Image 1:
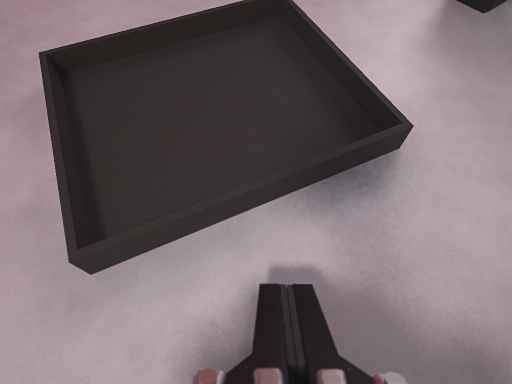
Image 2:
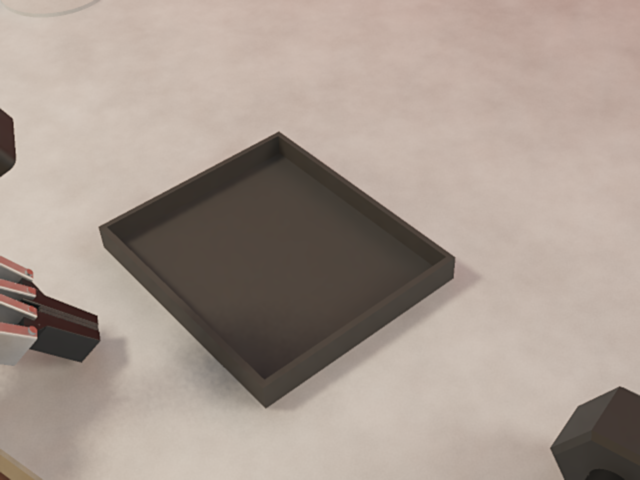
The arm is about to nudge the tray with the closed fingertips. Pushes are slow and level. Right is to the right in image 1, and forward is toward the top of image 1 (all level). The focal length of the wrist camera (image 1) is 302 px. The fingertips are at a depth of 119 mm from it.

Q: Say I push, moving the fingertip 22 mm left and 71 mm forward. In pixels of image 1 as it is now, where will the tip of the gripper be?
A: (236, 161)

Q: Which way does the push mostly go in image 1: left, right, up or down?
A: up

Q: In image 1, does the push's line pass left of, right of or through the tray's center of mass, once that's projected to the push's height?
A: Through it

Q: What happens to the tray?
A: It slides along with almost no turn.
